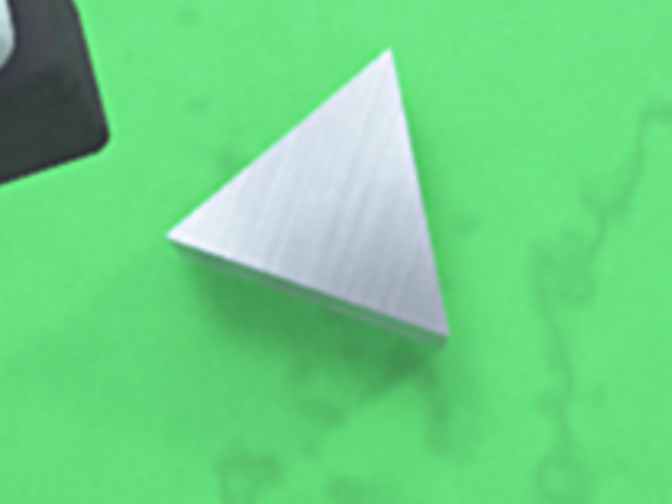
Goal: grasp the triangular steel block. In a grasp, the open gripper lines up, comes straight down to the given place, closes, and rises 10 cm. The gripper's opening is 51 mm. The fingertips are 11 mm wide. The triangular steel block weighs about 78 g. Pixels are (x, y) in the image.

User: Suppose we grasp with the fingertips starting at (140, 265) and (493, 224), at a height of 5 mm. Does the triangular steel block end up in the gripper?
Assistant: Yes
